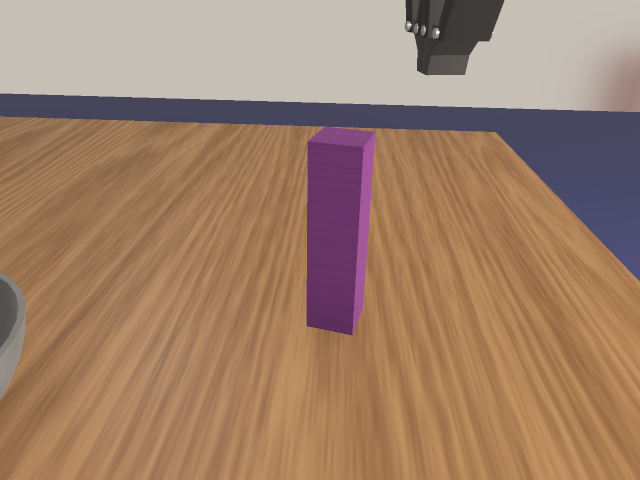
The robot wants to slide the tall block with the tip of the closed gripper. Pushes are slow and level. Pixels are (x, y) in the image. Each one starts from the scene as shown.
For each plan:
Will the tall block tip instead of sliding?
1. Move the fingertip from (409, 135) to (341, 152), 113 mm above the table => Yes.
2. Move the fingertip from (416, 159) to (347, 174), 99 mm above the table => Yes.
